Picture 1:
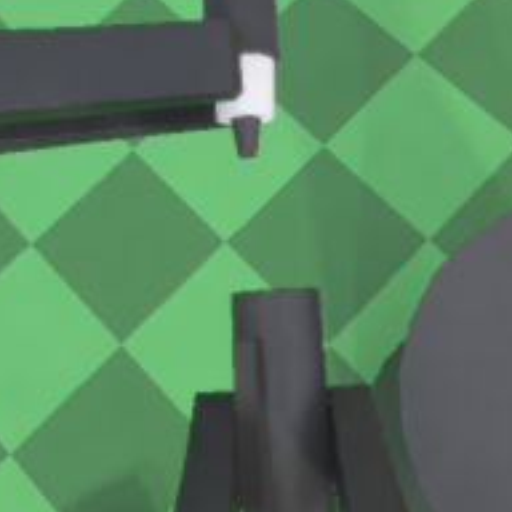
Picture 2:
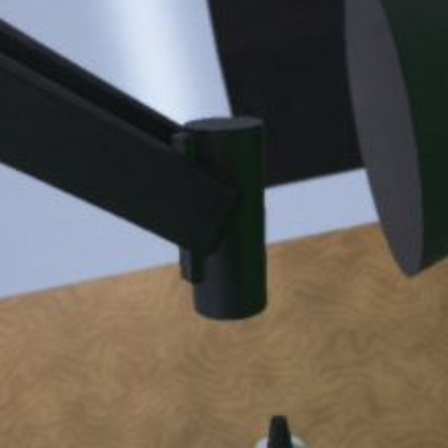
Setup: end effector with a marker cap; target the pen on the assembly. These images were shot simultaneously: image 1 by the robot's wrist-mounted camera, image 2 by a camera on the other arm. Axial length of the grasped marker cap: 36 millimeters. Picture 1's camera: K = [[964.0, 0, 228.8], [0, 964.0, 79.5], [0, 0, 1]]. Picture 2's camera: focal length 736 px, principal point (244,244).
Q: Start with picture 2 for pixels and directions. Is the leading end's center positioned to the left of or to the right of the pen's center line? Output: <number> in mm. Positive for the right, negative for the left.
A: -8
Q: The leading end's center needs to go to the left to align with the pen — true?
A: no
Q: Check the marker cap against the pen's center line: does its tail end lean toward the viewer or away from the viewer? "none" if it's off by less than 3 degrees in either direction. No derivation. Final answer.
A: none
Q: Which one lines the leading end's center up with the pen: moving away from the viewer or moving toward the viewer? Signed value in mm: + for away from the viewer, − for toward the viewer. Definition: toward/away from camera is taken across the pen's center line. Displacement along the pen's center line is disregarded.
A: -4
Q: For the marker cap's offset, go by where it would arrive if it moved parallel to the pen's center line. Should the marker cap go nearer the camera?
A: Yes
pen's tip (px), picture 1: (247,156)
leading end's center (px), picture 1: (274,290)
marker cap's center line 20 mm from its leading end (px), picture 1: (283,418)
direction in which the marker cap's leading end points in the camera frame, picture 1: [-0.06, -0.97, 0.25]
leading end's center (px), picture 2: (230,306)
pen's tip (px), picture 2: (278,419)
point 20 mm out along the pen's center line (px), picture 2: (274,331)
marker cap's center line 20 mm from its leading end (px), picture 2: (226,209)
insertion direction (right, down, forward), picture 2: [0.06, 0.94, 0.32]
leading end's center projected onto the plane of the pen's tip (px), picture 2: (237,412)
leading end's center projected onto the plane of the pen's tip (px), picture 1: (266,145)
